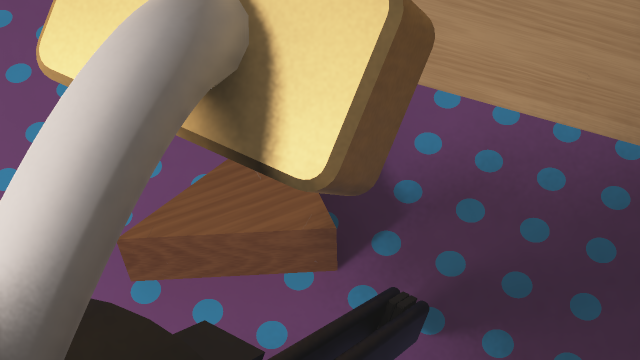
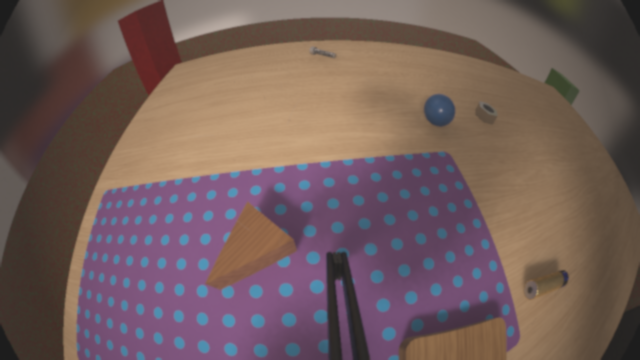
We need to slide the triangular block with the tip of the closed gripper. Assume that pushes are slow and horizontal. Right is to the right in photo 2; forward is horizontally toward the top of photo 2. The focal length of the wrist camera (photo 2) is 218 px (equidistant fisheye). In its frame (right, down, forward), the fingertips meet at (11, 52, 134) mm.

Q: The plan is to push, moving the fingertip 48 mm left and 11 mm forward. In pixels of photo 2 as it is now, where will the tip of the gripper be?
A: (264, 243)

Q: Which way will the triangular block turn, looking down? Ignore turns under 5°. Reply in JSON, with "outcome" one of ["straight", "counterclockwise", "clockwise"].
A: {"outcome": "counterclockwise"}
